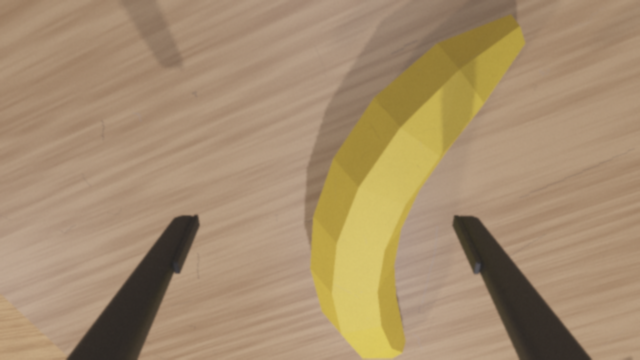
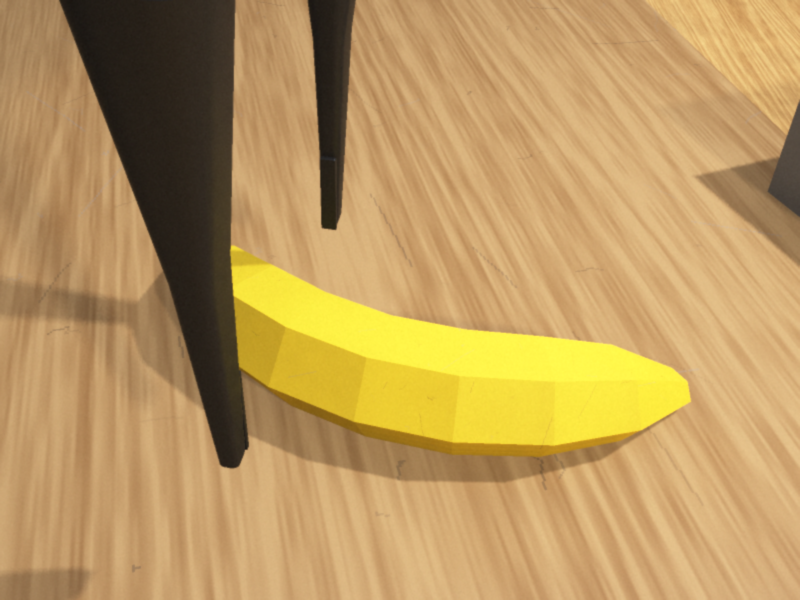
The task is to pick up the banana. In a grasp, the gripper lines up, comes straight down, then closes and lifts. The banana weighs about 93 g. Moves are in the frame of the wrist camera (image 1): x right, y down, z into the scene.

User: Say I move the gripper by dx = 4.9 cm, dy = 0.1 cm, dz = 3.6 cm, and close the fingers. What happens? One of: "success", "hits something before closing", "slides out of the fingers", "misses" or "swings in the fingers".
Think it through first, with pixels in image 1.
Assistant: Open fingertips: (350, 214) and (549, 214)
Their height above the table: 1.0 cm
Way in: a finger hits the banana at (349, 244).
Answer: hits something before closing
